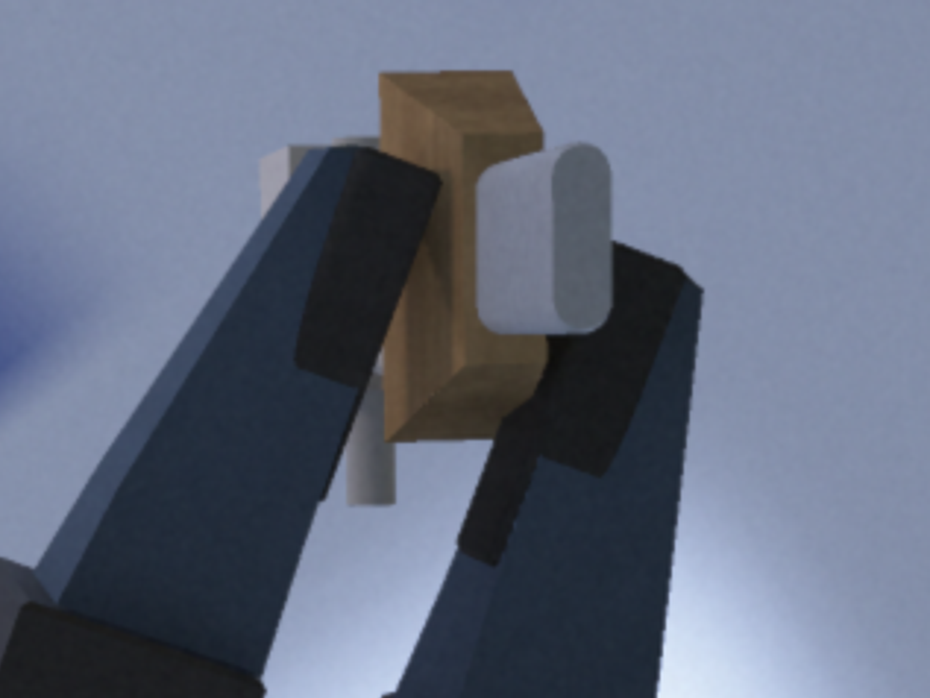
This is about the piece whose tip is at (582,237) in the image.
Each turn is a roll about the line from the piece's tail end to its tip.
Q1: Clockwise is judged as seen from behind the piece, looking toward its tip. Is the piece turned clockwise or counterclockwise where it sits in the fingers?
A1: Clockwise
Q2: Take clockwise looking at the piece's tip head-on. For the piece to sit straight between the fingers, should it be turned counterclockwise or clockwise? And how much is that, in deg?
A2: Clockwise, 21°
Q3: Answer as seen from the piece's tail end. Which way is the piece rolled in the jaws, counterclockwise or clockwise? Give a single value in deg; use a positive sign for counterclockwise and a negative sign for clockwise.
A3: -21
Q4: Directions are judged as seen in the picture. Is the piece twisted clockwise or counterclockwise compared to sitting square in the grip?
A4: Counterclockwise
